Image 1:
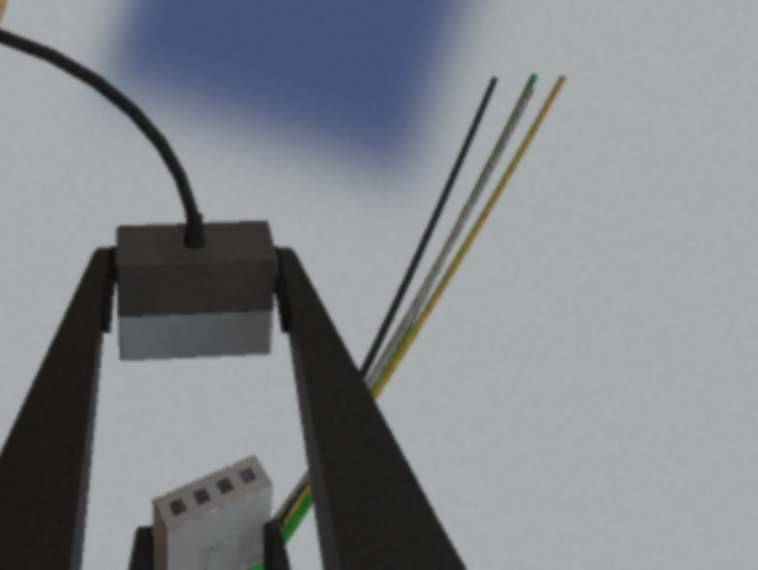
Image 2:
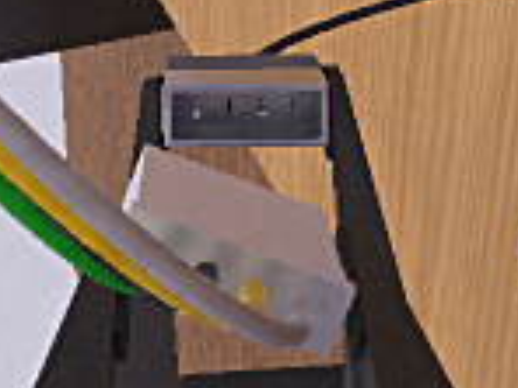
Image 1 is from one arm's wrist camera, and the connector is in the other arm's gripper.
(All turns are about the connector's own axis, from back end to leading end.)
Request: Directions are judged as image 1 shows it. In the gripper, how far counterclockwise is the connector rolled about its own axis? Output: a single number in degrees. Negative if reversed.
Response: 22

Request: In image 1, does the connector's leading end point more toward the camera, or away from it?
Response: toward
